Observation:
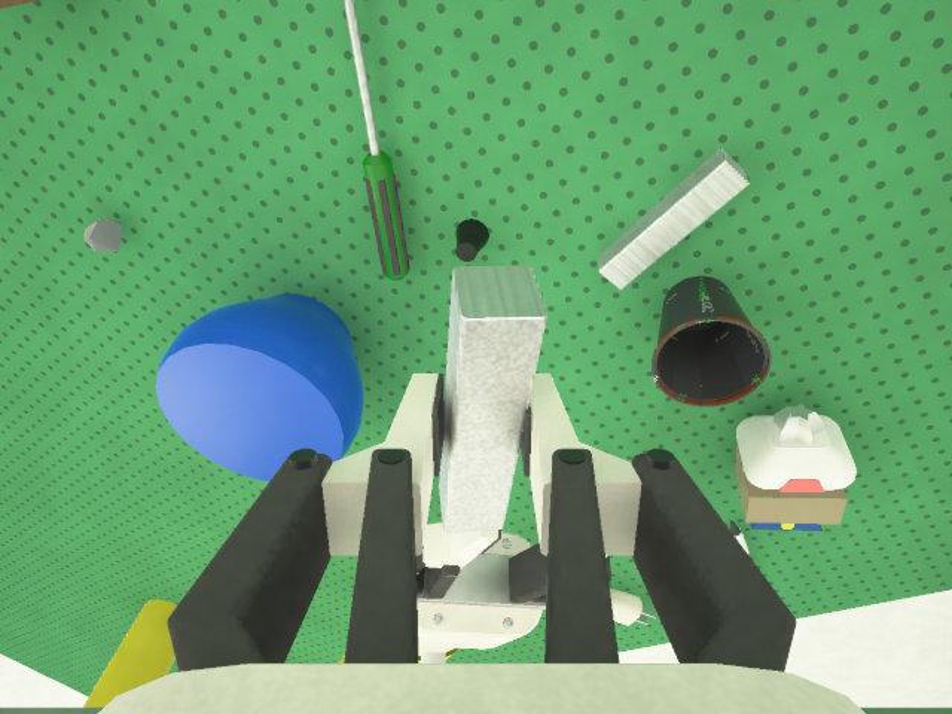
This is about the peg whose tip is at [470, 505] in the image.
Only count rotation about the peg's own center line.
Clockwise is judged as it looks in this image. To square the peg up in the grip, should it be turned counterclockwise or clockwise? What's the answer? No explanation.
clockwise

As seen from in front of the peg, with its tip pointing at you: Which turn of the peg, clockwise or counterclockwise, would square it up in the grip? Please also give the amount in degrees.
8° counterclockwise

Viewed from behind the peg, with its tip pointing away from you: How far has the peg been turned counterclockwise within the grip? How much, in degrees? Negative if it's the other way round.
8

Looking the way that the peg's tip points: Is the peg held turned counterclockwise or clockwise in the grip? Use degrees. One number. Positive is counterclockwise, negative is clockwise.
8
